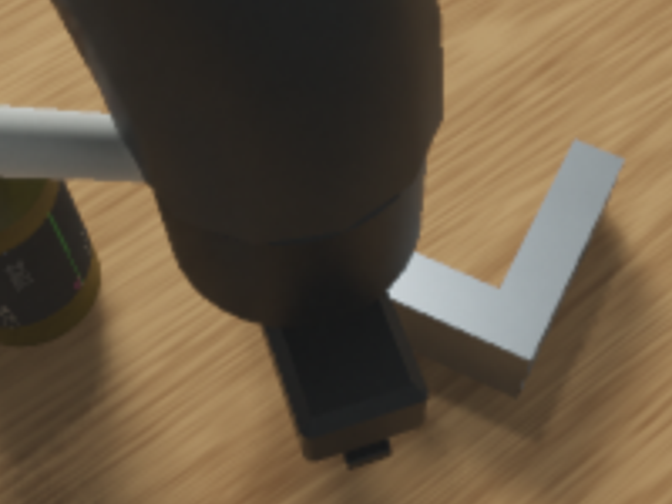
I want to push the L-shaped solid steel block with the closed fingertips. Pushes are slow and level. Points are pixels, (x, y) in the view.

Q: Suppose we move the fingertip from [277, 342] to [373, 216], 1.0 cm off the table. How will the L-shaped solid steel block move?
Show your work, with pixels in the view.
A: In the view, it goes mostly up.
The center of mass is at [489, 280]. Projected to the push's height, it's at [487, 288].
The push's line passes left of the center of mass.
Pushing up, left of the center of mass, turns it clockwise.
Answer: It slides, and turns clockwise by about 30° (seen from above).
